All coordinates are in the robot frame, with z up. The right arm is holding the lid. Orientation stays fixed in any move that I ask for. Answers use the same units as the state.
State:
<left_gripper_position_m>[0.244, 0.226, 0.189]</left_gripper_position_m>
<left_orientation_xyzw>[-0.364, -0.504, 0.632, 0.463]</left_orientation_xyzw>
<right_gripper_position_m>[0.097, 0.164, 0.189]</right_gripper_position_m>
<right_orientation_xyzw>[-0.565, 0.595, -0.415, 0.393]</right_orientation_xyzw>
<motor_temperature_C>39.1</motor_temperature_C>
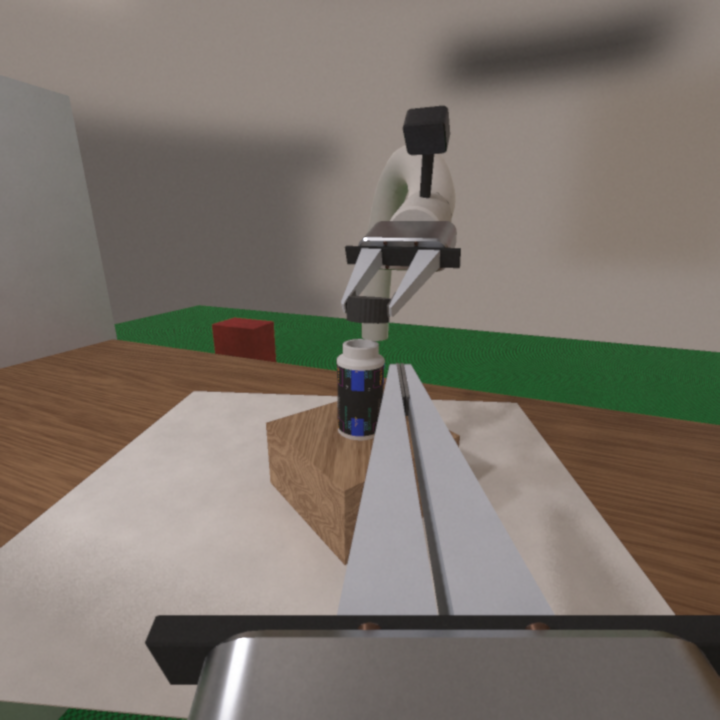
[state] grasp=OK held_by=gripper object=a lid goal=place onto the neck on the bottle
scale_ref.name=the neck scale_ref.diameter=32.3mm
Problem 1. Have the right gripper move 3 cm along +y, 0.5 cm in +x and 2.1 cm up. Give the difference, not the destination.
[0.005, 0.030, 0.021]
